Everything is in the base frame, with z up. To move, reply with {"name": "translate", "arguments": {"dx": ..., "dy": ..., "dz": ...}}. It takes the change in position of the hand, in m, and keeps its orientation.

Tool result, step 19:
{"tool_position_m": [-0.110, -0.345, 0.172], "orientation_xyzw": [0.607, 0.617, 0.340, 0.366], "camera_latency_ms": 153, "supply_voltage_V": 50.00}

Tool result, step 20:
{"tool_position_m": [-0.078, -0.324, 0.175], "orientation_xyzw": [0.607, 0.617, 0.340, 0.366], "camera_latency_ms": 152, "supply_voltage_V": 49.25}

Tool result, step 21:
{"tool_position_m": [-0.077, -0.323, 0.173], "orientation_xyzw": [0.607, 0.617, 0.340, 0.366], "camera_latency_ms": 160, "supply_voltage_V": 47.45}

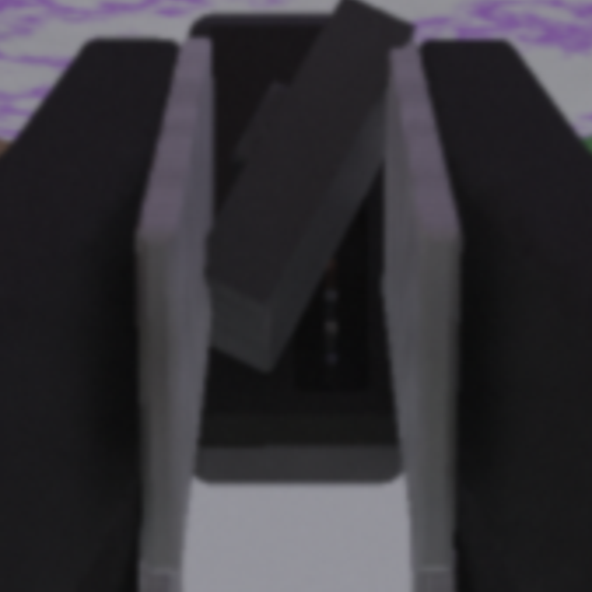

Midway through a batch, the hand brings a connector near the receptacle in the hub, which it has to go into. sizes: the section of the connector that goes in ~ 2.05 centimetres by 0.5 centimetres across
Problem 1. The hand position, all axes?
[-0.077, -0.323, 0.173]

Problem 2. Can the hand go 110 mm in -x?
{"name": "translate", "arguments": {"dx": -0.110, "dy": 0.000, "dz": 0.000}}

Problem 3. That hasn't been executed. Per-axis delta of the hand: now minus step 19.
[0.033, 0.022, 0.001]
